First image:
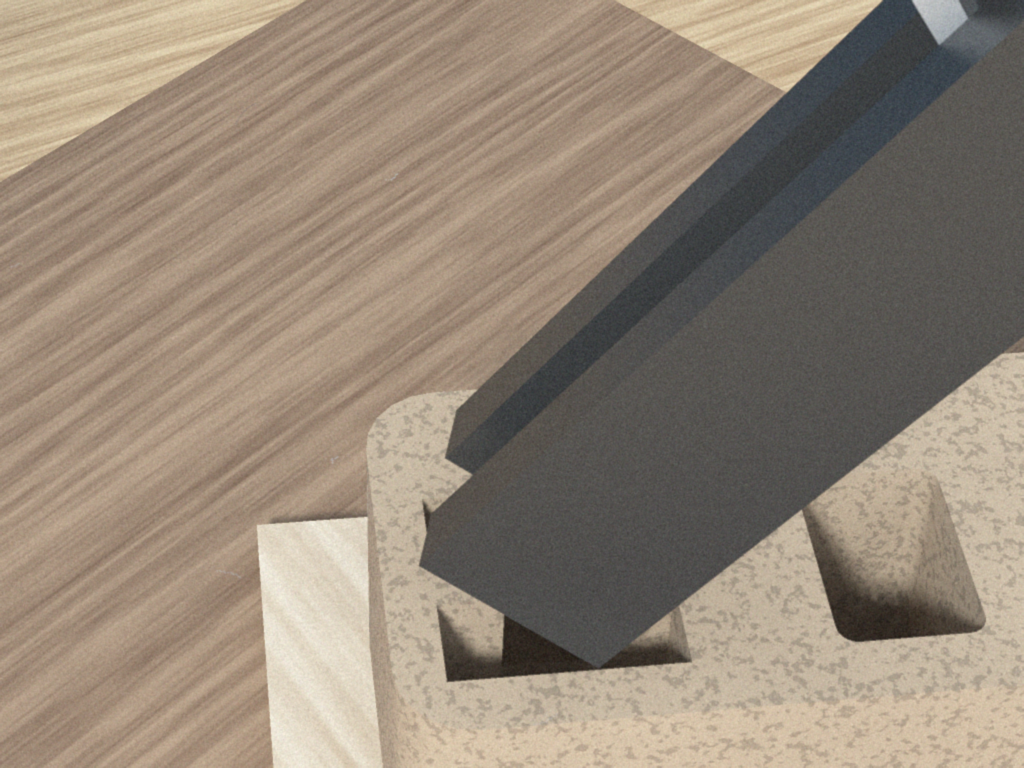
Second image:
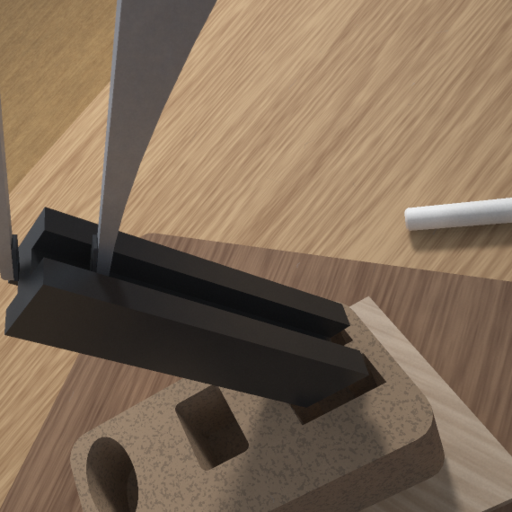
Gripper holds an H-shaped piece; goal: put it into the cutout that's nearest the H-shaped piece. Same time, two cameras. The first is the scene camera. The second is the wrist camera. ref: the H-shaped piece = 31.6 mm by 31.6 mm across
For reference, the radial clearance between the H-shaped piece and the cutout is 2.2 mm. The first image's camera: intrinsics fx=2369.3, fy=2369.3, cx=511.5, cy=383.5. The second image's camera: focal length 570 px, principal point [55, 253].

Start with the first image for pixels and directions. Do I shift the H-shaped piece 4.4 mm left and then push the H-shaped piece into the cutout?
Not yet. That move goes the wrong way. Swing the H-shaped piece's top 32° left and 3° away from the camera, pivoting on its bottom. Roll it 16° counterclockwise, as seen from its top. Move the H-shaped piece 4.4 mm right. Then push it straight in.
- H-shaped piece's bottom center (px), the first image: [526, 536]
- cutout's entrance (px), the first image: [553, 578]
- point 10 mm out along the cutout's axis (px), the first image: [556, 533]
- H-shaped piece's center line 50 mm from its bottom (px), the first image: [735, 354]
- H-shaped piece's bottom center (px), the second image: [324, 356]
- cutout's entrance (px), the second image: [318, 368]
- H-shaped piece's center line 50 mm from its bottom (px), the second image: [224, 327]
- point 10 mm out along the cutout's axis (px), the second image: [312, 358]
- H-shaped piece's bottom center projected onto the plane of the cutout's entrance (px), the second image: [329, 364]
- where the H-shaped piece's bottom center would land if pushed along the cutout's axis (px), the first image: [523, 575]
